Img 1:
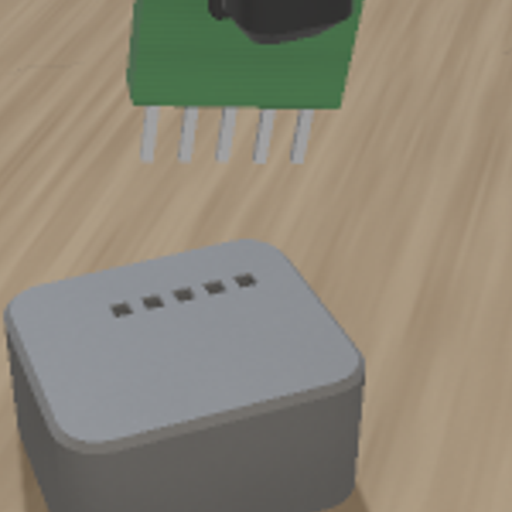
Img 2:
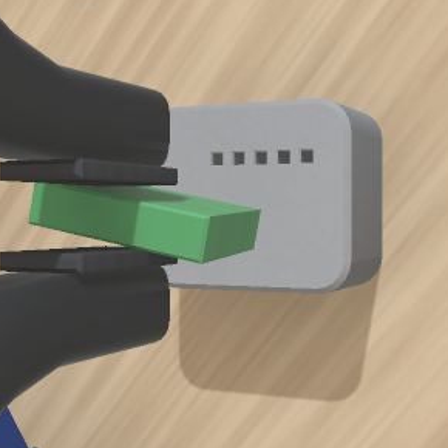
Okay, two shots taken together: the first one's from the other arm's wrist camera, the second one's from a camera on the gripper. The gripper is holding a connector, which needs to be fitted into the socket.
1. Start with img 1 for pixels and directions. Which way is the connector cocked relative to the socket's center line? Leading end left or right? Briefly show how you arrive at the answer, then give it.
Leading end at (221, 159)
10 mm back along its center line: (237, 60)
If it were straight, that would be at (222, 60)
The difference has a component of 15.7 px right
At about 11.59 px/mm, that's 15.7 / 11.59 = 1.4 mm
Its tail end leans asin(1.4 / 10) = 8° that way, so its leading end points left
Answer: Left
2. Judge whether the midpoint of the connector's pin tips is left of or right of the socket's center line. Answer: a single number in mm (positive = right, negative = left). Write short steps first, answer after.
Leading end at (221, 159), socket at (184, 294)
Gap along the axis ≈ 20.6 mm
Pushed straight in, it lands at (221, 334)
Its miss has a component of 36.6 px right
Scale that way ≈ 9.68 px/mm
Offset = 36.6 / 9.68 = 3.8 mm
Answer: 3.8
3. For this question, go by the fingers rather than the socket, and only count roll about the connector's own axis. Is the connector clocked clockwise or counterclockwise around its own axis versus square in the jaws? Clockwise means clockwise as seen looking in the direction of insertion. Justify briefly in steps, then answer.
Across its leading end, its midline runs from (140, 158) to (301, 160)
Square in the fingers, that would run from (144, 167) to (296, 152)
So it's rolled about 12° clockwise
Answer: Clockwise
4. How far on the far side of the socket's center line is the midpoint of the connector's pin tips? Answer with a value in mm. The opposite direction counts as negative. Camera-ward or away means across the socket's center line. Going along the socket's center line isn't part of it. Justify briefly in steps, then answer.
Img 1: leading end at (221, 159), socket at (184, 294)
Img 2: leading end at (201, 210), socket at (260, 158)
Let g be the gap along the axis, d the offset away from img 1's camera, and s the offset to the right in img 1
s ≈ 3.8 mm
In img 1 it looks 12.3 mm out along the axis: 0.8 g + 0.6 d - 0.01 s = 12.3
In img 2 it looks 7.4 mm across the axis (down is positive): -0.98 d + 0.2 s = 7.4
Solving: g = 20.5 mm, d = -6.8 mm
Answer: -6.8
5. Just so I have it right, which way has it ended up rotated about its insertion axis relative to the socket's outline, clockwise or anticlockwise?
Clockwise
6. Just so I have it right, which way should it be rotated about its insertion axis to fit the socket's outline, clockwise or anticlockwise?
Anticlockwise
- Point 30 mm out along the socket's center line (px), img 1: (179, 33)
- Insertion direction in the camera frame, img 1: [0.06, 0.79, 0.60]
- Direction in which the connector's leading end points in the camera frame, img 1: [-0.07, 0.79, 0.61]
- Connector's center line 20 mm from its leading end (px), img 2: (131, 218)
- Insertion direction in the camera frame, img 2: [0.41, 0.00, 0.91]
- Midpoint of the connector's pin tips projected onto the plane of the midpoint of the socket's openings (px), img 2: (267, 211)
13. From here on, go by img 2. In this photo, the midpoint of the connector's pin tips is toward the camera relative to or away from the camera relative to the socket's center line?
Toward
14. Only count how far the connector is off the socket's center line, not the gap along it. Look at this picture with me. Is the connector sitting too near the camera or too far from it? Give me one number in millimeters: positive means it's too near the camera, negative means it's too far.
+1.8 mm
